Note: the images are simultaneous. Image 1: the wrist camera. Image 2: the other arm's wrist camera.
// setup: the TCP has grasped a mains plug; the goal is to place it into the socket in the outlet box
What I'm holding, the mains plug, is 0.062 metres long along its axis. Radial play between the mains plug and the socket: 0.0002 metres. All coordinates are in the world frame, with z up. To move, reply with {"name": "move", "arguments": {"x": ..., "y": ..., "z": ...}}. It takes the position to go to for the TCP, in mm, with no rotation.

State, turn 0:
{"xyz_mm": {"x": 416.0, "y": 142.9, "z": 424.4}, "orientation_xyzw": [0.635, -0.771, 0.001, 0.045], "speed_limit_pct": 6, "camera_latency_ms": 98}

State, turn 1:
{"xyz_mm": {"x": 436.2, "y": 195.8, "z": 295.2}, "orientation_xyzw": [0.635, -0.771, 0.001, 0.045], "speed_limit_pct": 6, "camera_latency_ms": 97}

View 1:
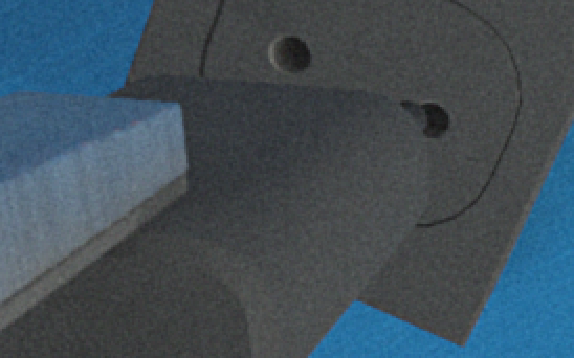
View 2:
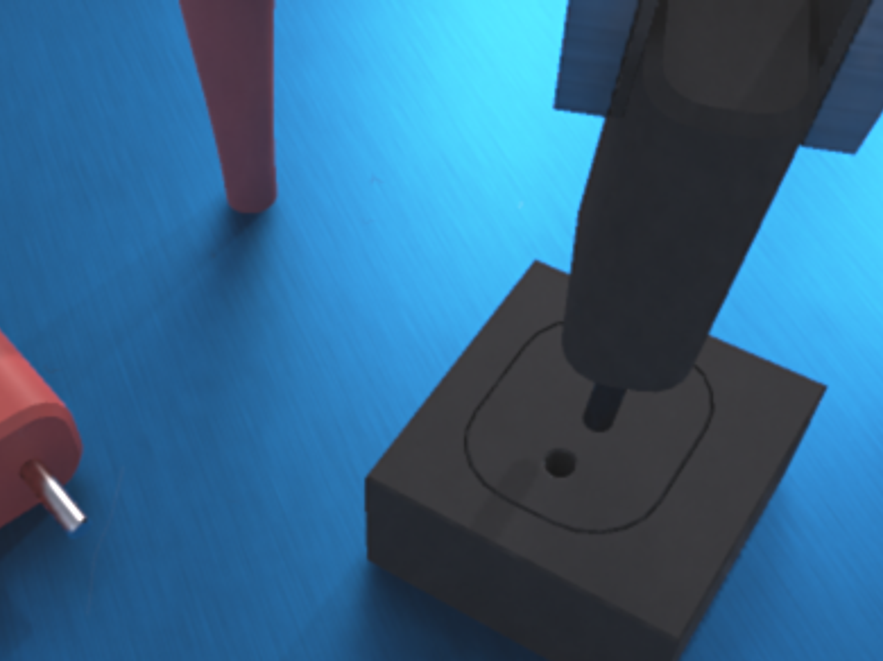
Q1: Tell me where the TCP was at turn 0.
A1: {"x": 416.0, "y": 142.9, "z": 424.4}
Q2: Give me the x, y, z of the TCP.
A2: {"x": 436.2, "y": 195.8, "z": 295.2}
